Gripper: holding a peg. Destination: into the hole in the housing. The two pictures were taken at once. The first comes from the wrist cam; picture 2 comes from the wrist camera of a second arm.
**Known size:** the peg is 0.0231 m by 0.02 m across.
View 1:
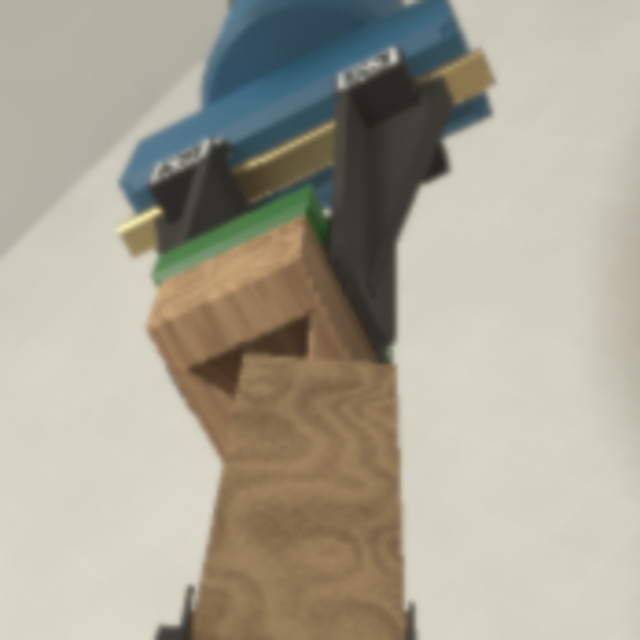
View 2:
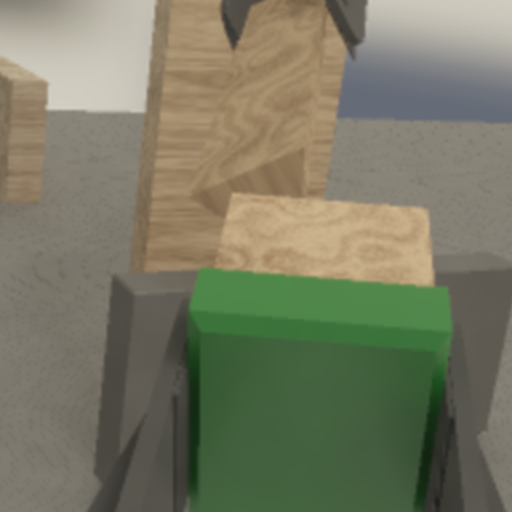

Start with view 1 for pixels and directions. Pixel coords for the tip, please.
(317, 399)
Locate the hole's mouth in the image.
(265, 377)
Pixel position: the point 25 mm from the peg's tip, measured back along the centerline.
(311, 475)
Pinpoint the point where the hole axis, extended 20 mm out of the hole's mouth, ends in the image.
(258, 428)
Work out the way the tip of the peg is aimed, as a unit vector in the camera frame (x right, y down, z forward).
[0.07, -0.49, 0.87]
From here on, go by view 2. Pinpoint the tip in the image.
(263, 203)
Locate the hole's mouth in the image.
(322, 293)
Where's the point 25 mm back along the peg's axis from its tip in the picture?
(275, 141)
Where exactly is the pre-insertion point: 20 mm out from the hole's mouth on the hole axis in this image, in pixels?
(327, 230)
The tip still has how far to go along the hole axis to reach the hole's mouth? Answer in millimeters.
23.9 mm
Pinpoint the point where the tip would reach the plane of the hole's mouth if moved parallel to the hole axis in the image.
(249, 275)
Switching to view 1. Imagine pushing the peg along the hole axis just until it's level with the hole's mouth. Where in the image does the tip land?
(321, 339)
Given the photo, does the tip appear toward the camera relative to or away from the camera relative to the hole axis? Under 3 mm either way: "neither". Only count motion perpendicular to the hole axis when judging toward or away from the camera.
toward
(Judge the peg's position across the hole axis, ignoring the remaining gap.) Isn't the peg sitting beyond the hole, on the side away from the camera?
No
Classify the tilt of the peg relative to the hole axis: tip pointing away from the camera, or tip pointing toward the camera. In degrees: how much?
0 degrees
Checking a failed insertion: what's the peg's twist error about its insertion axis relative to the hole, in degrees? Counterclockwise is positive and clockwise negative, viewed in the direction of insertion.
-30°
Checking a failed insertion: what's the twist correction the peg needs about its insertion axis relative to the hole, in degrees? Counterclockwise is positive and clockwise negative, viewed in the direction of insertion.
30°
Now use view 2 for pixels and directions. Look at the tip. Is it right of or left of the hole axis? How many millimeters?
11.6 mm left
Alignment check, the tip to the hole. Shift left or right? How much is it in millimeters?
11.6 mm right
